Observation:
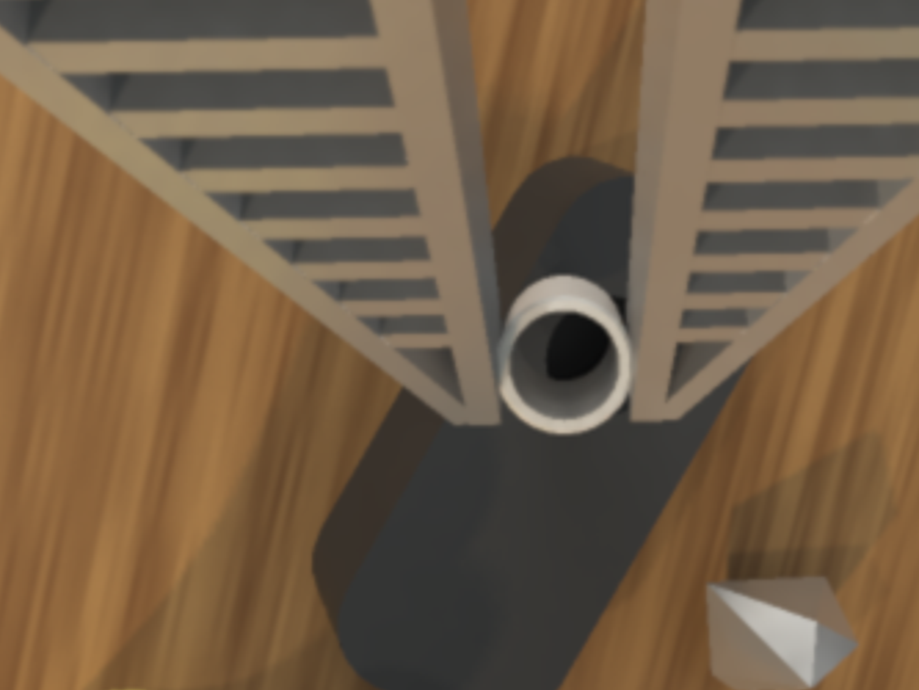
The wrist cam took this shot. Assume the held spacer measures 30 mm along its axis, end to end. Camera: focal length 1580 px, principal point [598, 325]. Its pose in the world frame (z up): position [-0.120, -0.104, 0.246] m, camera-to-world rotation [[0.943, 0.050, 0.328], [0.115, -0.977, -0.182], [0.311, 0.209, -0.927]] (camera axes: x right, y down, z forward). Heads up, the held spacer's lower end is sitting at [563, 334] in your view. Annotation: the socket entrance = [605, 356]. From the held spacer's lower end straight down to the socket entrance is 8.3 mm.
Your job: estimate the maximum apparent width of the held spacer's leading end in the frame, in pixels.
117
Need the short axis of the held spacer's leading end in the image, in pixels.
115
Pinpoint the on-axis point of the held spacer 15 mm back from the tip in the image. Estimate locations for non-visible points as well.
[564, 348]
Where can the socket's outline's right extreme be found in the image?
[663, 352]
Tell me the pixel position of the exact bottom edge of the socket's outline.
[605, 416]
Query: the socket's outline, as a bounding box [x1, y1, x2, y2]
[546, 296, 663, 416]
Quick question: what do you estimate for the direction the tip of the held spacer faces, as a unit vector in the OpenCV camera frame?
[-0.02, -0.10, 0.99]
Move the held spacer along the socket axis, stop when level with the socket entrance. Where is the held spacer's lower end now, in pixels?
[544, 320]
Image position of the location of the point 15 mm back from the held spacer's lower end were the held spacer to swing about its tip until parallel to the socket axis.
[603, 363]
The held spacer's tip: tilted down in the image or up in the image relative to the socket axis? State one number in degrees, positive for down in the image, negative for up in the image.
7
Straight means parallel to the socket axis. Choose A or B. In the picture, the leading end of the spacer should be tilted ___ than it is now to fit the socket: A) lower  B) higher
B
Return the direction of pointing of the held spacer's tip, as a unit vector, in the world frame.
[0.30, -0.09, -0.95]
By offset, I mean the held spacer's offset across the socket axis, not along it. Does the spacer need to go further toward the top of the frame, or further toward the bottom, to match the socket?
Further toward the bottom
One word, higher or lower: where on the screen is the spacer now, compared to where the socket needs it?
higher
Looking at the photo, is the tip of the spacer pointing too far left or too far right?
It's pointing too far right.
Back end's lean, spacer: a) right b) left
b
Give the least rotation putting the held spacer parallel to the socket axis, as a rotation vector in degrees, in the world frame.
[5, 17, 0]
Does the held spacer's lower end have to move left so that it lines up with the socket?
no
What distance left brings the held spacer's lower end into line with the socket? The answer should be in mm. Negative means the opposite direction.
-8
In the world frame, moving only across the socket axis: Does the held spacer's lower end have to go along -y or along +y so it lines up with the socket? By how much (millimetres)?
4 mm -y
